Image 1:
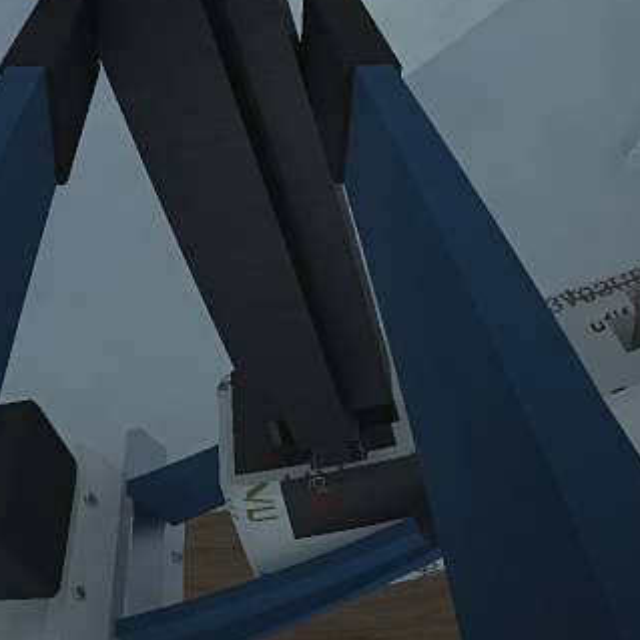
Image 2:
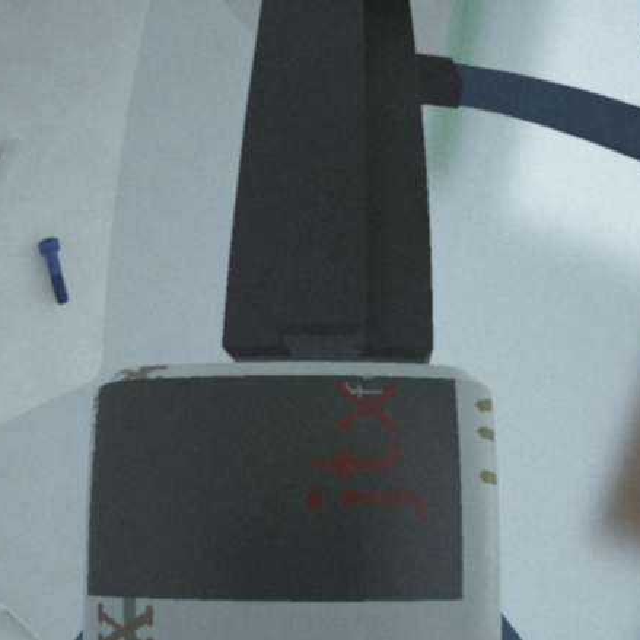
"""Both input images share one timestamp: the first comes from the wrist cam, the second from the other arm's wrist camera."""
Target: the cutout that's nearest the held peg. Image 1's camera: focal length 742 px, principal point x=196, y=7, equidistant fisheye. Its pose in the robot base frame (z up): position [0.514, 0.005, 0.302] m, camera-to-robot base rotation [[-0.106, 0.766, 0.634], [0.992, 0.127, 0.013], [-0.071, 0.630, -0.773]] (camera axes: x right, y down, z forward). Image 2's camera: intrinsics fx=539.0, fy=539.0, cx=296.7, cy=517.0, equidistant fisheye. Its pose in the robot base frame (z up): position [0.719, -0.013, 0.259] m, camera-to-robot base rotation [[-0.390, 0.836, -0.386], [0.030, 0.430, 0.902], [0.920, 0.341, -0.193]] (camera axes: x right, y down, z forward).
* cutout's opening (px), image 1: x=330, y=415
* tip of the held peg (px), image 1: x=327, y=397
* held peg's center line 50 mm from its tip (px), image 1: x=267, y=231
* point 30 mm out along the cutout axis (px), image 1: x=313, y=325
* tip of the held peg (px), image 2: x=328, y=365
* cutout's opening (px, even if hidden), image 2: x=312, y=426
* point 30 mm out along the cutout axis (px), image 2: x=312, y=248
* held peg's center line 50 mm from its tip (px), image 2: x=336, y=110
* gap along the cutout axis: 9.3 mm
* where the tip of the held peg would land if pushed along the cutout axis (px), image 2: x=329, y=426
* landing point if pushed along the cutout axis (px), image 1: x=331, y=422
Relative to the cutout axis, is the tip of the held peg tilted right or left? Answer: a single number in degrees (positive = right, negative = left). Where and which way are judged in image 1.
6
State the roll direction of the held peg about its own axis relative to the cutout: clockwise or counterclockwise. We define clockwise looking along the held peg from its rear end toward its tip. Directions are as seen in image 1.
clockwise
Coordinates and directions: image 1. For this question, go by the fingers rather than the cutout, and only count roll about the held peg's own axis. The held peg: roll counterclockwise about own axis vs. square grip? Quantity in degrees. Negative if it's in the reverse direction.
-7
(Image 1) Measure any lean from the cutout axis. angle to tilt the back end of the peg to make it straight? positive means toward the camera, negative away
-2°
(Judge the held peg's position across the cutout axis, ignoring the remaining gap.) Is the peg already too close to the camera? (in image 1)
Yes
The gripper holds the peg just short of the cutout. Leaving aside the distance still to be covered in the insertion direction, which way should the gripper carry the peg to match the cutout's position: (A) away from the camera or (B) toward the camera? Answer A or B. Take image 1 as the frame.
A
